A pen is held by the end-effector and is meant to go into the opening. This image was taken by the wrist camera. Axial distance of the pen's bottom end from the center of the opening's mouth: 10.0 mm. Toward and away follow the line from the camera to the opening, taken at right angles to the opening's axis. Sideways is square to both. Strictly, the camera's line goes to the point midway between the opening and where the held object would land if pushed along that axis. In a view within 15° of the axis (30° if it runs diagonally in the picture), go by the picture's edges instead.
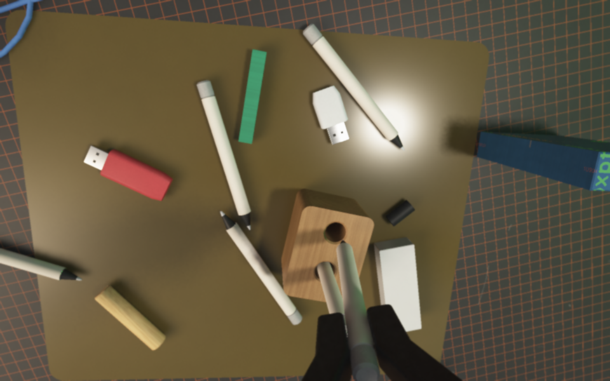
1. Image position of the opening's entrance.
(335, 232)
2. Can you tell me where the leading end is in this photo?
(342, 240)
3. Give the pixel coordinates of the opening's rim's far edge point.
(340, 241)
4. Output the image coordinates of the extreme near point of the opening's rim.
(331, 224)
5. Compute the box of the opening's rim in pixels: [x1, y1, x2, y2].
[325, 222, 346, 242]
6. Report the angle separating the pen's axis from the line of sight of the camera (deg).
25 deg
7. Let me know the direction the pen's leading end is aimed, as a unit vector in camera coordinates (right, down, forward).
[0.03, -0.28, 0.96]
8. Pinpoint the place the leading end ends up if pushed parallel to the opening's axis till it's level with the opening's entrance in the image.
(339, 234)
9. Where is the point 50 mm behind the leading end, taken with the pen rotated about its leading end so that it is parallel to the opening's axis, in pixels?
(363, 282)
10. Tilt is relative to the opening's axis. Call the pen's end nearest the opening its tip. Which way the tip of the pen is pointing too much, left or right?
It points too much to the right.
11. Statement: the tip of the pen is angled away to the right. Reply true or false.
true
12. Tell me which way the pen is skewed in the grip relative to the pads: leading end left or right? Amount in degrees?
Right, 2 deg
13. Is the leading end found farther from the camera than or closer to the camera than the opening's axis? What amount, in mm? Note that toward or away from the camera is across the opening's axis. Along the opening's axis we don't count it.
Farther, 1.7 mm
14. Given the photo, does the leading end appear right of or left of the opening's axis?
Right
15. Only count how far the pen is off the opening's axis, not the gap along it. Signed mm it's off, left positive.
-1.7 mm
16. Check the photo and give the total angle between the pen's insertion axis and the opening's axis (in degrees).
7 deg
